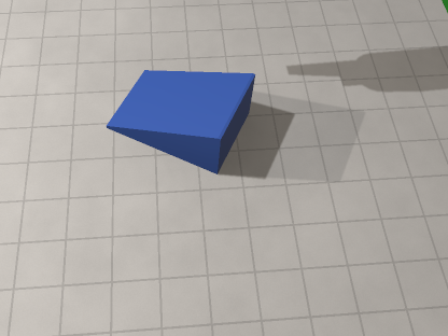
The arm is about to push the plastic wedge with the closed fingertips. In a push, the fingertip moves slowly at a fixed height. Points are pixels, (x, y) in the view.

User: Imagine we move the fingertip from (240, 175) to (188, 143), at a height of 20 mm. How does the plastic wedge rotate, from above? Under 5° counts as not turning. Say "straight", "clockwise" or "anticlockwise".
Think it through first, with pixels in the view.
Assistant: In the view, it goes mostly left.
The center of mass is at (194, 114).
The push's line passes below the center of mass.
Pushing left, below the center of mass, turns it clockwise.
Answer: clockwise
